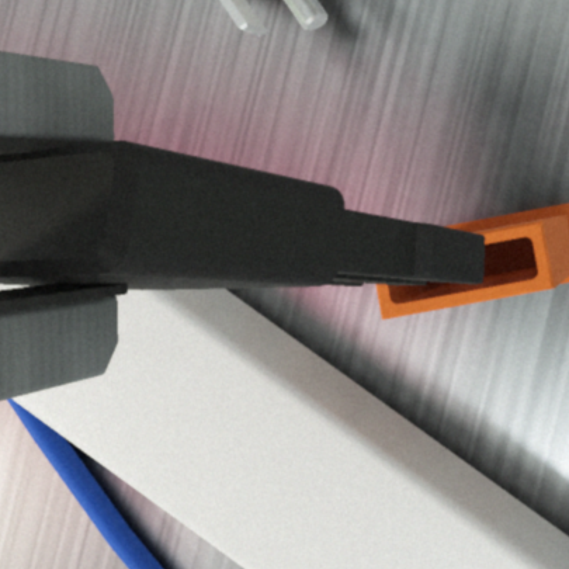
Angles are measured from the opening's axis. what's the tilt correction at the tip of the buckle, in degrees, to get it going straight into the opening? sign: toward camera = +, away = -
-16°
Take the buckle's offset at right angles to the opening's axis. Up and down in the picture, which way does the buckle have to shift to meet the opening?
Down
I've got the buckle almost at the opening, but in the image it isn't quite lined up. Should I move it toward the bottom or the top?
bottom
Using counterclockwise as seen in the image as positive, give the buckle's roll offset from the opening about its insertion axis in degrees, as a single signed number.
-9
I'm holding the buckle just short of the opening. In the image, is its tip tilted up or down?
Down
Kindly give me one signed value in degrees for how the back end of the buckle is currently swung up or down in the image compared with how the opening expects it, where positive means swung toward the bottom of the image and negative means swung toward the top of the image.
-15°
